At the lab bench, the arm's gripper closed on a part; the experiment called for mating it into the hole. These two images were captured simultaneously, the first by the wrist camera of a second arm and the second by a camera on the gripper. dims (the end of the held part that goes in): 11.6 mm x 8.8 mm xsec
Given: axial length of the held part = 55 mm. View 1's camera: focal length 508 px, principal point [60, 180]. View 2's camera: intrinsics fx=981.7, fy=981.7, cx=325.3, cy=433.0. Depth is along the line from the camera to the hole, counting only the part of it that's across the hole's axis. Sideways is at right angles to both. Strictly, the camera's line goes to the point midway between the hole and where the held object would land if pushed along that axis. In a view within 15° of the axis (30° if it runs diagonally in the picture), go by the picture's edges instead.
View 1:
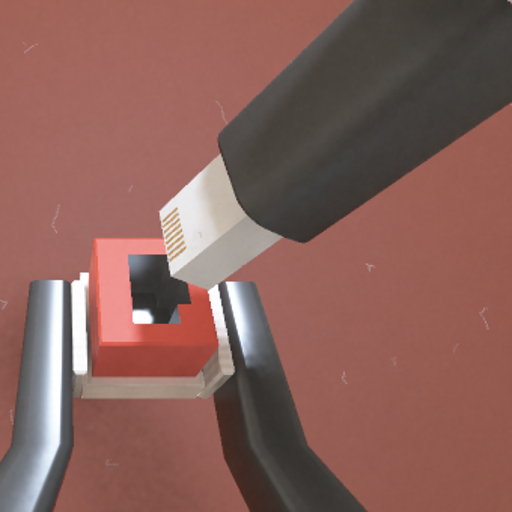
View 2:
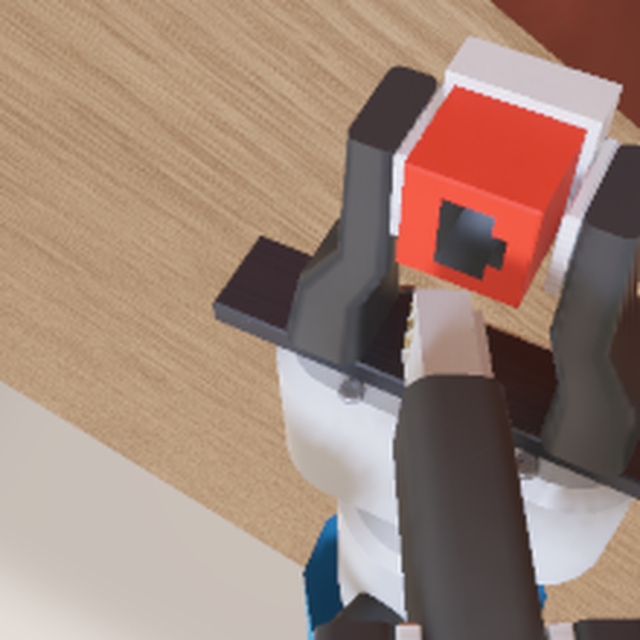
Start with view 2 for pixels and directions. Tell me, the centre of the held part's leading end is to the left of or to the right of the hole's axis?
Right

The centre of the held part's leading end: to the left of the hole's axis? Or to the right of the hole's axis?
Right

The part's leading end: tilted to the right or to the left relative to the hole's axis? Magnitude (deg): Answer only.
Left, 26 deg

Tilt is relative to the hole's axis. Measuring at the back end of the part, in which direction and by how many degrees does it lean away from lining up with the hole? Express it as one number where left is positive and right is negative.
-26°

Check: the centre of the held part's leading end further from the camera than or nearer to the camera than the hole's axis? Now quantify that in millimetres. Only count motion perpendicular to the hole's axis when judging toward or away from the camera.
0 mm

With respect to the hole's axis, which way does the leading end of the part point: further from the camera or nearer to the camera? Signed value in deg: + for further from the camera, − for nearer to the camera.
+14
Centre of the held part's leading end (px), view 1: [181, 250]
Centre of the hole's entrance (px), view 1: [152, 287]
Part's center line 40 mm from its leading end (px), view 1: [451, 25]
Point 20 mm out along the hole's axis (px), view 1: [177, 219]
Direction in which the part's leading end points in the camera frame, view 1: [-0.50, 0.62, 0.61]
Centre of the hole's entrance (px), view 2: [462, 240]
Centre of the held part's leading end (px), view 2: [434, 321]
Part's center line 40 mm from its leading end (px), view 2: [470, 616]
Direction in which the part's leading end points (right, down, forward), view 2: [-0.02, -0.81, 0.59]
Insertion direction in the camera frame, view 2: [0.46, -0.77, 0.44]
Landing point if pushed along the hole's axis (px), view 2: [476, 249]
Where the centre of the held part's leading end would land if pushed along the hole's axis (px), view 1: [165, 290]

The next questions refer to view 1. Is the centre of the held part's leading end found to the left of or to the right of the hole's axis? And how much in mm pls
Right, 2 mm

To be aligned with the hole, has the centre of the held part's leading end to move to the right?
No
